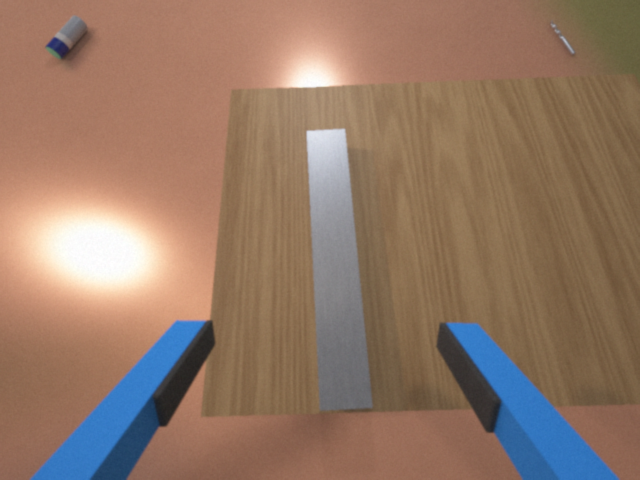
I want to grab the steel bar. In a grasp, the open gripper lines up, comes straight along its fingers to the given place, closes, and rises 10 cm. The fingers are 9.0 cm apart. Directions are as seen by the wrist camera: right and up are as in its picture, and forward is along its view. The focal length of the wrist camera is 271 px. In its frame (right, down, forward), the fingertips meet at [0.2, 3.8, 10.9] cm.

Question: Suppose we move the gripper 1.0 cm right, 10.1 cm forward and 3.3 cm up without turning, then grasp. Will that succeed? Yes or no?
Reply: Yes

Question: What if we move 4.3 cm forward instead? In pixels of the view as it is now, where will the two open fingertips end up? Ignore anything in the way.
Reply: [244, 305] and [404, 307]

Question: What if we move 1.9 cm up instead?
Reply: [214, 285] and [437, 287]
